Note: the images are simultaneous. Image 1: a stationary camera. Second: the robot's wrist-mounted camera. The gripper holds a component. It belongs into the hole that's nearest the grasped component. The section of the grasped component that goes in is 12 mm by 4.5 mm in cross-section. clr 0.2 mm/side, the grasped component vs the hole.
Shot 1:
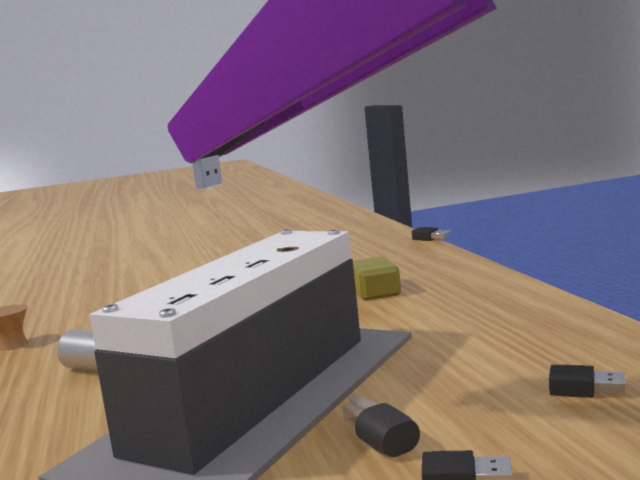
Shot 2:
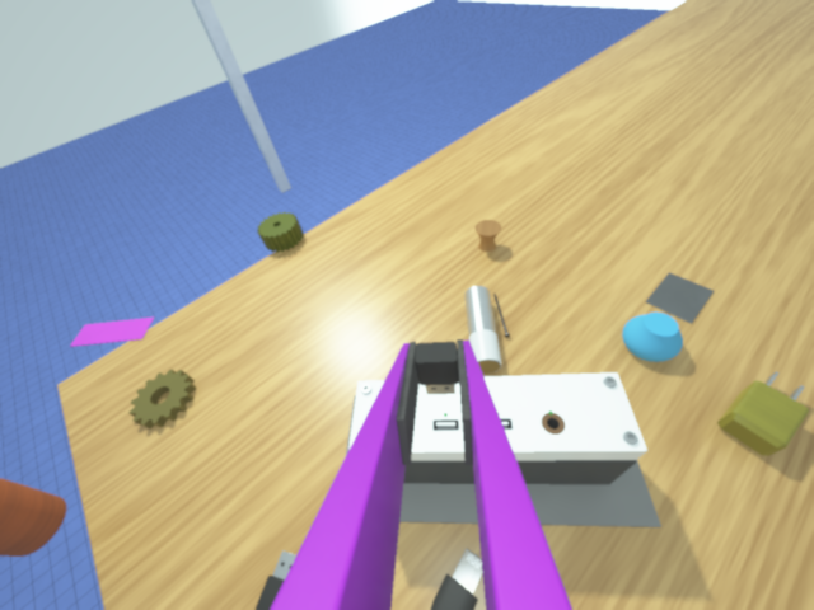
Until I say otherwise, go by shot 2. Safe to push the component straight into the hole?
Yes. It's lined up and straight, so push it straight in.
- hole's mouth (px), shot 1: [222, 280]
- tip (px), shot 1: [209, 186]
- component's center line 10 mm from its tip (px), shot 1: [205, 161]
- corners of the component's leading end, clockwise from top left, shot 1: [195, 189], [214, 184], [222, 183], [204, 189]
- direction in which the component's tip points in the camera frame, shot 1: [0.11, 0.97, 0.21]
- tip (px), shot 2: [441, 389]
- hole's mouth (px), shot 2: [445, 425]
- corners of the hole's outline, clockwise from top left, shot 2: [433, 420], [458, 420], [458, 429], [433, 430]
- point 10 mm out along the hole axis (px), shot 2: [444, 417]
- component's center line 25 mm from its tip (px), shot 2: [436, 358]
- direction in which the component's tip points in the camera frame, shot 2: [0.14, 0.64, 0.76]
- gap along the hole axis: 39.1 mm
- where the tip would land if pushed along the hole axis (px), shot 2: [445, 425]
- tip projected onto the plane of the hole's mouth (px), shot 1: [222, 280]
